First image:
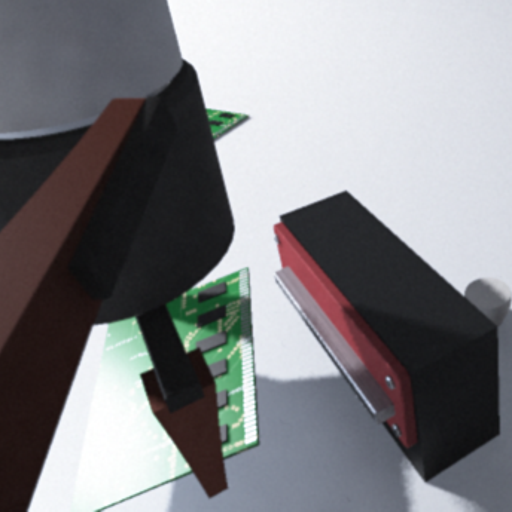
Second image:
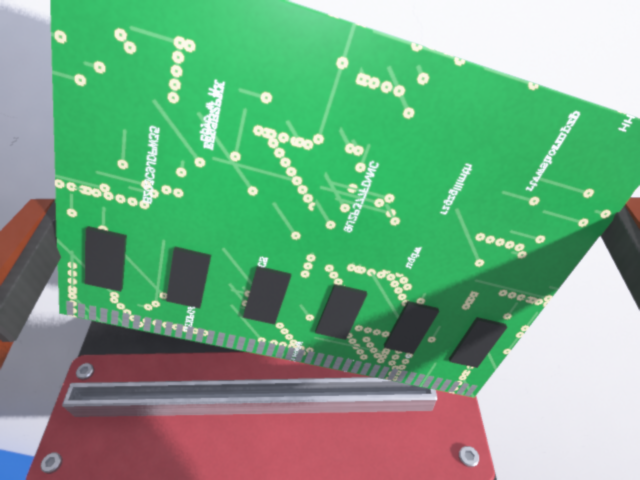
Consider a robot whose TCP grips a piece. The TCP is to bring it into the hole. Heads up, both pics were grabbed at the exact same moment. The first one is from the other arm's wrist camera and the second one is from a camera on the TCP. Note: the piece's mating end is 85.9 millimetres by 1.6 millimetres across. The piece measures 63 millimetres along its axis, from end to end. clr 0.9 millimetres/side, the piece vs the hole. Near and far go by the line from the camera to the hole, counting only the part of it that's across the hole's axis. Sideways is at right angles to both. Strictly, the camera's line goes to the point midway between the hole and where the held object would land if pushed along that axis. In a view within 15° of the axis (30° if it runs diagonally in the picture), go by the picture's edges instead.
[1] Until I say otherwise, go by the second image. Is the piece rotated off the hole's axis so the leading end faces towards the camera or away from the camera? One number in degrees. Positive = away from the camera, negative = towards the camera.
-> -7
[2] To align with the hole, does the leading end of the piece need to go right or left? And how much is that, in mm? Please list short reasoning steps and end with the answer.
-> Leading end at [282, 356], hole at [248, 390]
Gap along the axis ≈ 21.6 mm
Pushed straight in, it lands at [290, 400]
Its miss has a component of 38.1 px right
Scale that way ≈ 4.24 px/mm
Offset = 38.1 / 4.24 = 9.0 mm
Final answer: 9.0 mm left
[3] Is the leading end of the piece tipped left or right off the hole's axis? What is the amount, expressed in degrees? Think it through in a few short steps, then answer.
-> Leading end at [282, 356]
50 mm back along its center line: [367, 129]
If it were straight, that would be at [244, 158]
The difference has a component of 136.3 px right
At about 7.32 px/mm, that's 136.3 / 7.32 = 18.6 mm
Its tail end leans asin(18.6 / 50) = 22° that way, so its leading end points left
Final answer: 22° left
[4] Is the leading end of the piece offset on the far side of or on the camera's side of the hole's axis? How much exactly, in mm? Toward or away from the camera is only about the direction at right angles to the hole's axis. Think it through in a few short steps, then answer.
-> The second image: leading end at [282, 356], hole at [248, 390]
The first image: leading end at [253, 342], hole at [318, 338]
Let g be the gap along the axis, d the offset away from the second image's camera, and s the offset to the right in the second image
s ≈ 9.0 mm
In the second image it looks 3.6 mm out along the axis: 0.44 g + 0.9 d - 0.08 s = 3.6
In the first image it looks 22.2 mm out along the axis: 0.98 g + 0.09 d + 0.19 s = 22.2
Solving: g = 21.4 mm, d = -5.7 mm
Final answer: 5.7 mm to the camera's side
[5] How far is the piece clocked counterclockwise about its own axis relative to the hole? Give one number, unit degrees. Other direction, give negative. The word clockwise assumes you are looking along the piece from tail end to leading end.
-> -2
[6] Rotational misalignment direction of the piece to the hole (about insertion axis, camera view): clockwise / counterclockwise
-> clockwise
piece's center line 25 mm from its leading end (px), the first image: [189, 368]
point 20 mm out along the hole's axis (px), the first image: [268, 362]
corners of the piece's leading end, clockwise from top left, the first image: [248, 269], [249, 272], [259, 439], [257, 436]
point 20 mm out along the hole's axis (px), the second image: [234, 349]
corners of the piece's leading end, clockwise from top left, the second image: [74, 310], [463, 390], [465, 396], [70, 316]
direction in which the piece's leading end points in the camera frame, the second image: [-0.29, 0.79, 0.54]
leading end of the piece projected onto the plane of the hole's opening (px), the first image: [305, 318]
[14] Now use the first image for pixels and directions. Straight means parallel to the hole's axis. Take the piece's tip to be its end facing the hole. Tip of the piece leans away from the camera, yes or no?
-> No
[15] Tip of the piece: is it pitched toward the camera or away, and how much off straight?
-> Toward, 23°
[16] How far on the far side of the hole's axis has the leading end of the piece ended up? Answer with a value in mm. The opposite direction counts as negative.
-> 5.7
